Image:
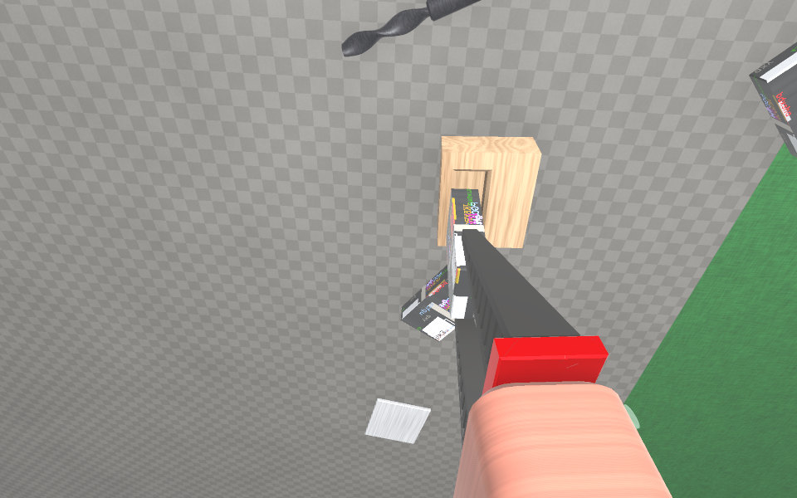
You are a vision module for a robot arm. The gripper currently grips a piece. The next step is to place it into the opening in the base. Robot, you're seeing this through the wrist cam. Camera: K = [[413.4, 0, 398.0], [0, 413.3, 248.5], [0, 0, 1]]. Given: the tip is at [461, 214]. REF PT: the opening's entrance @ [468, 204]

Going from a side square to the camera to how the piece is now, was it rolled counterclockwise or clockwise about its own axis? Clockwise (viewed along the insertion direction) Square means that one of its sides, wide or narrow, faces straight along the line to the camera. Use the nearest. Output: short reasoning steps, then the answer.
Across its tip, its midline runs from [449, 213] to [472, 214]
Square to the camera, that would run from [449, 215] to [472, 212]
So it's rolled about 10° clockwise
So: clockwise
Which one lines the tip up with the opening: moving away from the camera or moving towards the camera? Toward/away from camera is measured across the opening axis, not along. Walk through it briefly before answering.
Tip at [461, 214], opening at [468, 204]
Gap along the axis ≈ 3.3 mm
Pushed straight in, it lands at [460, 210]
Its miss has a component of 5.2 px away from the camera
Scale that way ≈ 1.7 px/mm
Offset = 5.2 / 1.7 = 3.1 mm
So: towards
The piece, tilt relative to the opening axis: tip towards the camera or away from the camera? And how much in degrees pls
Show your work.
If it were straight, the piece would be seen about 32° from end-on
It's seen about 40° from end-on
Its rear end leans 40 - 32 = 8° away from the camera, so its tip points towards the camera
So: 8 degrees towards
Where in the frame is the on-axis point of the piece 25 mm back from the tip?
[464, 248]
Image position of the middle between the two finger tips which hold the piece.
[464, 270]
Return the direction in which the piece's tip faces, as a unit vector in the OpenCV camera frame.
[0.05, -0.70, 0.71]
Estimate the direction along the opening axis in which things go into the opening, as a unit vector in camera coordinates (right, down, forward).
[0.06, -0.59, 0.81]
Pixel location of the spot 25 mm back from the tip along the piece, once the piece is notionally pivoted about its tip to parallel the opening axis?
[464, 242]
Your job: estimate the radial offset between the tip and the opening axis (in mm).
5.3
